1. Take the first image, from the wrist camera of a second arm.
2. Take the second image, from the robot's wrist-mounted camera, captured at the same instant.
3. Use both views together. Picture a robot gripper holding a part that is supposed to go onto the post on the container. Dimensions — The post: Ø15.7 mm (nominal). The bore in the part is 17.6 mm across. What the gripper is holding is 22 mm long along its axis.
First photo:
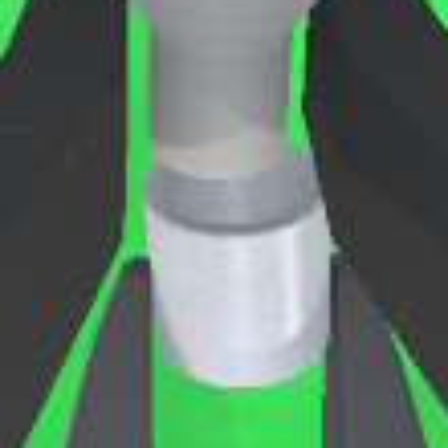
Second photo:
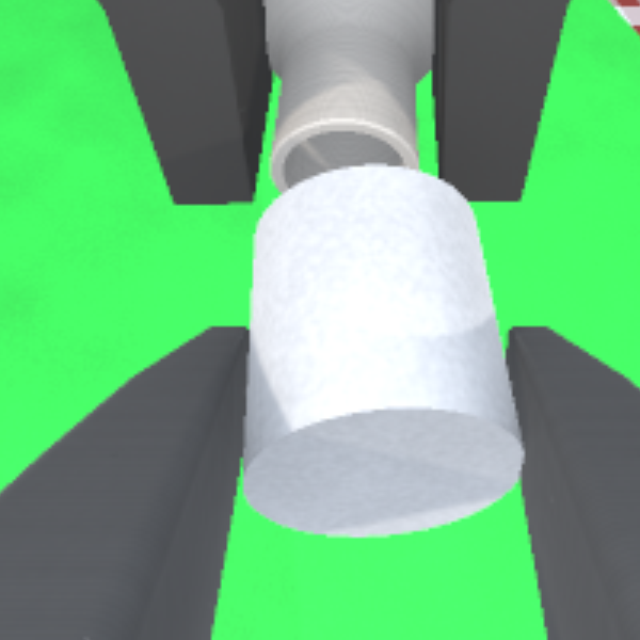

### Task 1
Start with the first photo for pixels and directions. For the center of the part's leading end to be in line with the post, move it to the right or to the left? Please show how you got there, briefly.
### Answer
Leading end at (234, 180), post at (217, 143)
Gap along the axis ≈ 6.5 mm
Pushed straight on, it lands at (236, 134)
Its miss has a component of 18.8 px to the right
Scale that way ≈ 8.65 px/mm
Offset = 18.8 / 8.65 = 2.2 mm
Final answer: Left

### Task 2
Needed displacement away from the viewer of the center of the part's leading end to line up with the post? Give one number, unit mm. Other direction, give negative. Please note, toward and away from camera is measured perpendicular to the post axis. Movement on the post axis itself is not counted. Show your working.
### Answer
The first photo: leading end at (234, 180), post at (217, 143)
The second photo: leading end at (366, 237), post at (344, 173)
Let g be the gap along the axis, d the offset away from the first photo's camera, and s the offset to the right in the first photo
s ≈ 2.2 mm
In the first photo it looks 4.4 mm out along the axis: 0.85 g - 0.53 d = 4.4
In the second photo it looks 6.1 mm out along the axis: 0.76 g + 0.64 d - 0.09 s = 6.1
Solving: g = 6.5 mm, d = 2.1 mm
Final answer: -2.1
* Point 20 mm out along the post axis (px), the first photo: (213, 281)
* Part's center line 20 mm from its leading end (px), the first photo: (242, 312)
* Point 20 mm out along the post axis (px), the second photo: (335, 357)
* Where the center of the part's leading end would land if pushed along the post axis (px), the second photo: (367, 185)

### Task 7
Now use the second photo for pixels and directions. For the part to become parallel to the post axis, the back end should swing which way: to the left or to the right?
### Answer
Left

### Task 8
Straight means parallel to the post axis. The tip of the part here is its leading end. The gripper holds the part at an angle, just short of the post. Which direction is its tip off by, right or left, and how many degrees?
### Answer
Left, 5 degrees
